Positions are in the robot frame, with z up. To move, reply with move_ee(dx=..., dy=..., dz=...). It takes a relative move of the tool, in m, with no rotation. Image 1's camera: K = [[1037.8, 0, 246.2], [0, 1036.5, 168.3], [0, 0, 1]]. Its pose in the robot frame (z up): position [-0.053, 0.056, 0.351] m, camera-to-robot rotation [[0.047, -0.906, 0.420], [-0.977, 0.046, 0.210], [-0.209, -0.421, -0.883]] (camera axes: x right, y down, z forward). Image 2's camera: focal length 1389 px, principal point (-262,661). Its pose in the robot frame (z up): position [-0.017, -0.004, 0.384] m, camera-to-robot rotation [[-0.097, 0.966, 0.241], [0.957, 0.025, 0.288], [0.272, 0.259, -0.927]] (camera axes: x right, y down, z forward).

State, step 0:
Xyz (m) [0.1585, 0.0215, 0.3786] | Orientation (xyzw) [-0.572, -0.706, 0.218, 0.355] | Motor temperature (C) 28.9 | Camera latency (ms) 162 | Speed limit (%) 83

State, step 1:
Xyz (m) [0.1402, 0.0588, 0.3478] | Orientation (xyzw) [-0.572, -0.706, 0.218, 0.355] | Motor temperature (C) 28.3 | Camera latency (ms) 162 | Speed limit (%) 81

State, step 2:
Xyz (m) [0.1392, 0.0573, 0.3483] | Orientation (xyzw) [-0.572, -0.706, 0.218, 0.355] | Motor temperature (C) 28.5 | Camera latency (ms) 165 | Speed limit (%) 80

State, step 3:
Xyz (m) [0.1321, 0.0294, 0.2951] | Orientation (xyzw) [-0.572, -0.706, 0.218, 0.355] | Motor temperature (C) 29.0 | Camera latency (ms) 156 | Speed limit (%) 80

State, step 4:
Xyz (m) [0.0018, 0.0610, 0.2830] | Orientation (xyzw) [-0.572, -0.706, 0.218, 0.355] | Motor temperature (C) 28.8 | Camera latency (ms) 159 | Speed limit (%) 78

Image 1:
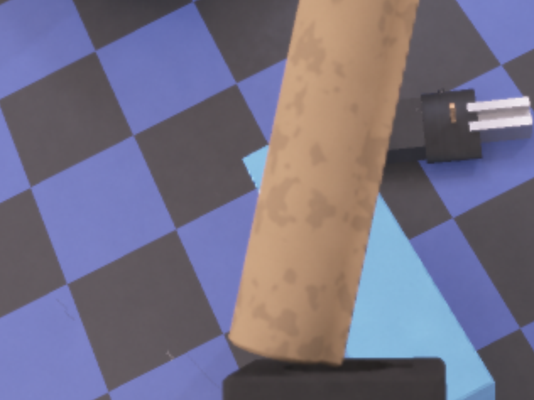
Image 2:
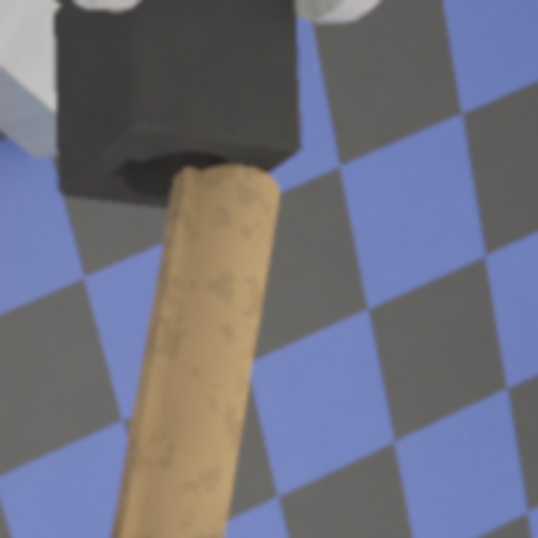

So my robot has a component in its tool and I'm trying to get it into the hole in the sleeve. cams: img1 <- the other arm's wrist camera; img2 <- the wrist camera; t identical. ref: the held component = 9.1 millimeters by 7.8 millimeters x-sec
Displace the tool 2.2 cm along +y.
move_ee(dx=0.0000, dy=0.0220, dz=0.0000)
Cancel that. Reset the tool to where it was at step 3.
move_ee(dx=0.1303, dy=-0.0316, dz=0.0121)
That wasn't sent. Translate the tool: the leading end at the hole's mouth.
move_ee(dx=-0.0008, dy=-0.0047, dz=-0.0019)
